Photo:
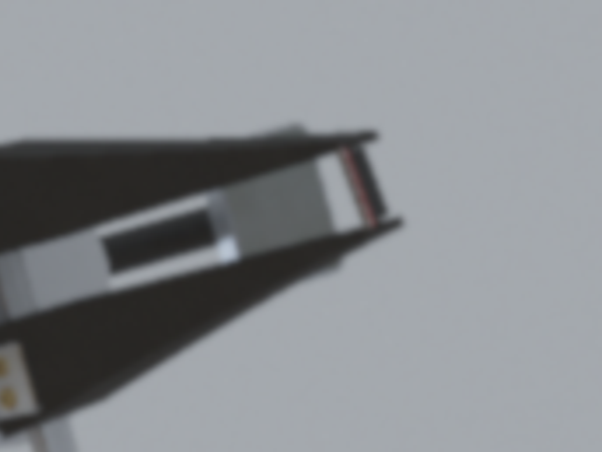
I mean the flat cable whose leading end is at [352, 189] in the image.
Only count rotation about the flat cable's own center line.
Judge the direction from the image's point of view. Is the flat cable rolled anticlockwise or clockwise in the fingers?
Anticlockwise
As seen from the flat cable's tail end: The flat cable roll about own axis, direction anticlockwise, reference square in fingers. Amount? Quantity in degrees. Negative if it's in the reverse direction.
-5
